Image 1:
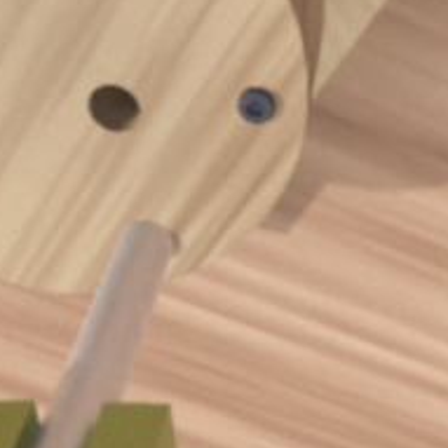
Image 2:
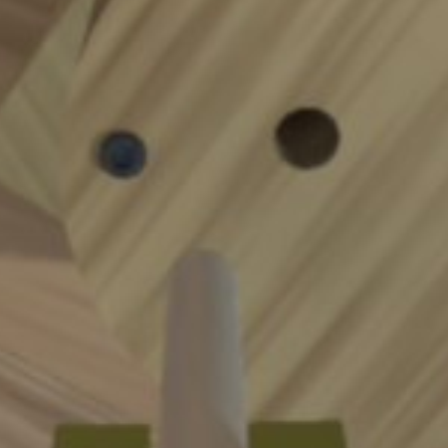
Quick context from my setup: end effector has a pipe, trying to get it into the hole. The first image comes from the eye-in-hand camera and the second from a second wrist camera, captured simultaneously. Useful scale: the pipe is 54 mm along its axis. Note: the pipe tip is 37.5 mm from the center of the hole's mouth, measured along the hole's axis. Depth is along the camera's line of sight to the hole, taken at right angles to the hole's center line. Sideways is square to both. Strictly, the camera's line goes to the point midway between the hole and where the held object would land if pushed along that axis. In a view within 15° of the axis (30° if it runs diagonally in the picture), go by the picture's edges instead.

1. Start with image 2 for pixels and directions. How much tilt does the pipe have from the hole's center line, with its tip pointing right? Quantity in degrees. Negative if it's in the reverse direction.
1

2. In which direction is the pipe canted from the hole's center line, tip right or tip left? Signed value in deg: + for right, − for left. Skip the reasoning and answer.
1

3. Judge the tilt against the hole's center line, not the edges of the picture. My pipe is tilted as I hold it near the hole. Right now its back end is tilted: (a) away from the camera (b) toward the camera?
a

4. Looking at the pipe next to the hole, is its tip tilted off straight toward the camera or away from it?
Its tip is tilted off toward the camera.

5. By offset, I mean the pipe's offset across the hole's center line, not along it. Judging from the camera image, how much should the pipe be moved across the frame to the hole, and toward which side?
12.6 mm toward the right
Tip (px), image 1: [147, 242]
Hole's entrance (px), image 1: [114, 108]
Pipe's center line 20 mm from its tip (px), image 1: [111, 337]
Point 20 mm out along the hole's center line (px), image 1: [80, 173]
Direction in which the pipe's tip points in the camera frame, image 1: [-0.01, -0.58, 0.82]
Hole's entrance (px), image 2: [307, 138]
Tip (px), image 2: [202, 280]
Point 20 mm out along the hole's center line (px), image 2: [322, 202]
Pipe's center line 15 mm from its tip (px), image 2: [201, 362]
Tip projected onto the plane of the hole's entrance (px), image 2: [199, 143]
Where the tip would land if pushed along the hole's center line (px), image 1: [198, 108]
